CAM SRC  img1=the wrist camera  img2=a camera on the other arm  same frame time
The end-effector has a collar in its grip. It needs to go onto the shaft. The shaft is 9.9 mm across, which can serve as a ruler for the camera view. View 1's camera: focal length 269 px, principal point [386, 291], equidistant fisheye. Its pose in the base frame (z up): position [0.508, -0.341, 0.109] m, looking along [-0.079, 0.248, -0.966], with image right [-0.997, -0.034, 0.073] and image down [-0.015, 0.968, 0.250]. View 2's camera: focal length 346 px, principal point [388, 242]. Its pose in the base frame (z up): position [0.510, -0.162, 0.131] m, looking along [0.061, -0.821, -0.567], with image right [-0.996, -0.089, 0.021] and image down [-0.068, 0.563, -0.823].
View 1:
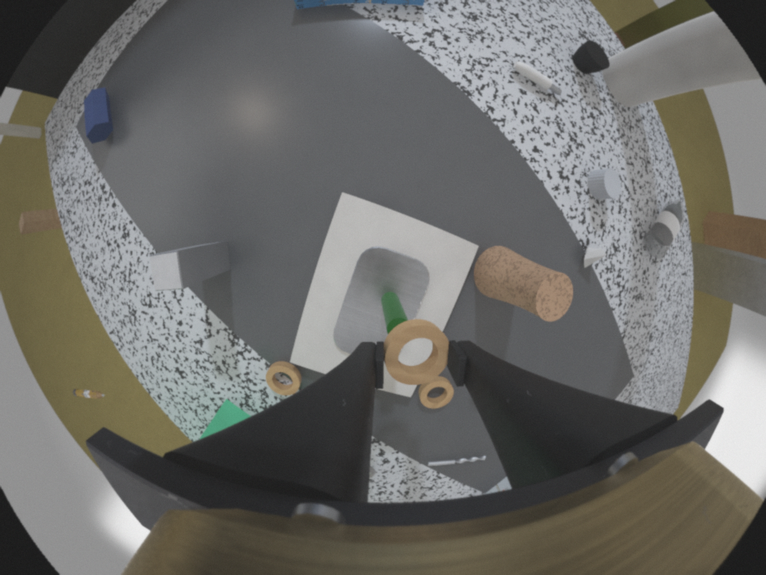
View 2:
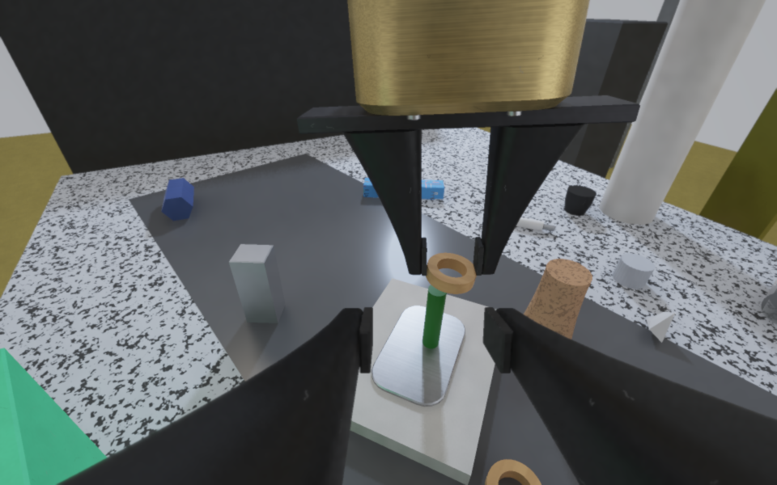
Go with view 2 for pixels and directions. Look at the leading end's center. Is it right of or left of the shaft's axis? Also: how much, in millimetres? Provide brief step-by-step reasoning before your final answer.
Leading end at [449, 277], shaft at [437, 289]
Gap along the axis ≈ 11.5 mm
Pushed straight on, it lands at [446, 294]
Its miss has a component of 9.7 px right
Scale that way ≈ 1.96 px/mm
Offset = 9.7 / 1.96 = 4.9 mm
So: right, 4.9 mm

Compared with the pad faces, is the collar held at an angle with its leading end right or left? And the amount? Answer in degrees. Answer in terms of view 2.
left, 9°

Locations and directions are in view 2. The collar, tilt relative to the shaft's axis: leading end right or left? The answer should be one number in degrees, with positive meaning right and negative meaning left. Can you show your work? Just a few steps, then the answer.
Leading end at [449, 277]
10 mm back along its center line: [453, 261]
If it were straight, that would be at [451, 261]
The difference has a component of 1.8 px right
At about 2.13 px/mm, that's 1.8 / 2.13 = 0.8 mm
Its rear end leans asin(0.8 / 10) = 5° that way, so its leading end points left
So: -5

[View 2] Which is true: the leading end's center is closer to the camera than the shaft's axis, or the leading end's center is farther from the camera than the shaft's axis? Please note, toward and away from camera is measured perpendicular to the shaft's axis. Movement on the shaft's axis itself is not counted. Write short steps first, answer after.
View 2: leading end at [449, 277], shaft at [437, 289]
View 1: leading end at [414, 348], shaft at [398, 329]
Let g be the gap along the axis, d the offset away from view 2's camera, and s the offset to the right in view 2
s ≈ 4.9 mm
In view 2 it looks 6.7 mm out along the axis: 0.75 g + 0.66 d - 0.01 s = 6.7
In view 1 it looks 8.8 mm out along the axis: 0.4 g - 0.82 d + 0.41 s = 8.8
Solving: g = 11.4 mm, d = -2.7 mm
So: closer

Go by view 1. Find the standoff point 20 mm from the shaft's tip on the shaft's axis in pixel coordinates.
[405, 351]

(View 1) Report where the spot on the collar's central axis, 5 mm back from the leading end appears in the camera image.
[417, 354]

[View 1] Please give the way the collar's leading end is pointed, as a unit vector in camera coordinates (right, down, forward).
[-0.16, -0.25, 0.96]

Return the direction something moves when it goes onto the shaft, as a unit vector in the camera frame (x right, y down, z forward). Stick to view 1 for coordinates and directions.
[-0.07, -0.25, 0.97]

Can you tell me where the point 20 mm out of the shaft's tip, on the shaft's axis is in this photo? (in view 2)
[441, 259]

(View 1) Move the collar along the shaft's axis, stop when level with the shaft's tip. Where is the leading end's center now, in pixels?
[409, 336]
